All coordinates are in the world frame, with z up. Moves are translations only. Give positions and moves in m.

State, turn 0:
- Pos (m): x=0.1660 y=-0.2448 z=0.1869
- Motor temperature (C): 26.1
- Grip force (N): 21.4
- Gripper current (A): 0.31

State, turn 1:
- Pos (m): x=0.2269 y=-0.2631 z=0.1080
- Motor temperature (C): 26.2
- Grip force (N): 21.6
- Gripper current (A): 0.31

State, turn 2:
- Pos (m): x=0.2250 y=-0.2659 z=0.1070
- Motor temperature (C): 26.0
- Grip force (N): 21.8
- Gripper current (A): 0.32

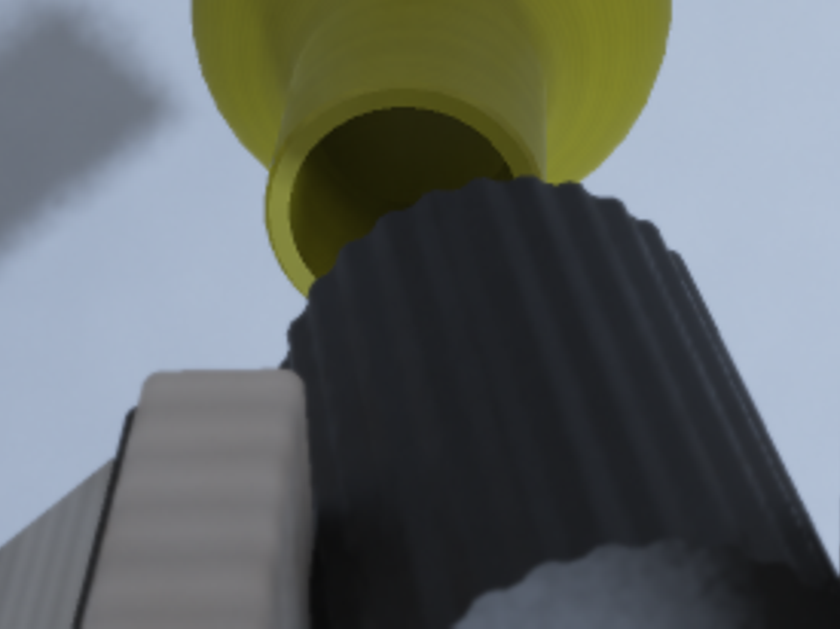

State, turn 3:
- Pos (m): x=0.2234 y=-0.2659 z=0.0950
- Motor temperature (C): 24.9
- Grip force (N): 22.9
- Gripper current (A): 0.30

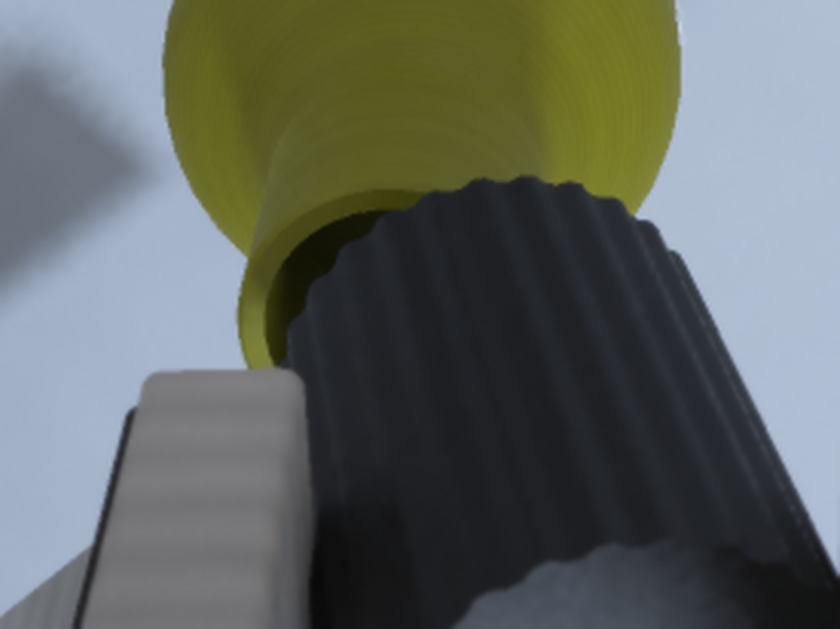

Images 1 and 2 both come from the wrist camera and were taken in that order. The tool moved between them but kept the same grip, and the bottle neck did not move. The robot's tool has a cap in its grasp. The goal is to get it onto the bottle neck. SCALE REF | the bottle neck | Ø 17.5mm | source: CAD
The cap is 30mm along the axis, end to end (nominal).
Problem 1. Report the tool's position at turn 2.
x=0.2250 y=-0.2659 z=0.1070
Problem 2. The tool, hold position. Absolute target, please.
x=0.2234 y=-0.2659 z=0.0950
